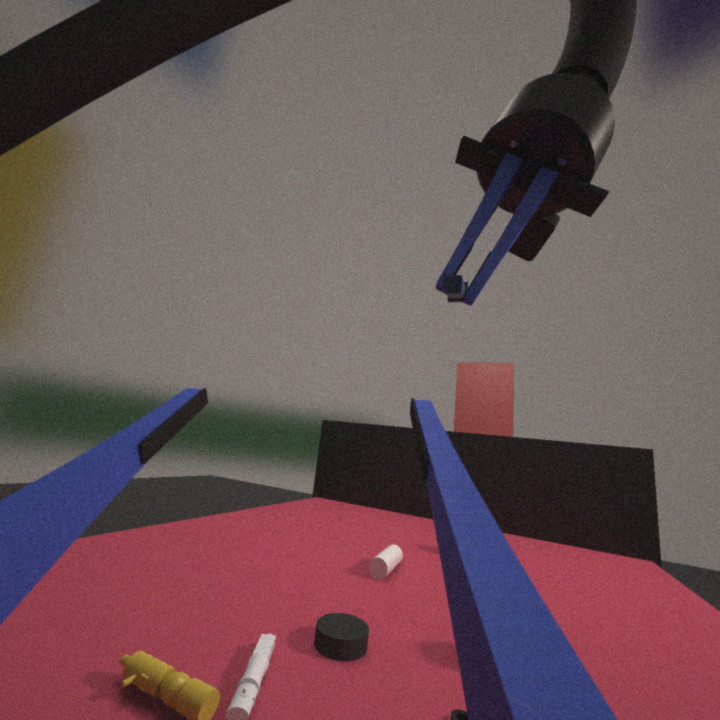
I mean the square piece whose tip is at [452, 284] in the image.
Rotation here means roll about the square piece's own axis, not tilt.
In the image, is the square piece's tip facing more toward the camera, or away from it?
Toward
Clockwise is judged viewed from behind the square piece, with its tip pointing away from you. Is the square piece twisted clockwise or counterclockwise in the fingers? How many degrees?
27° clockwise
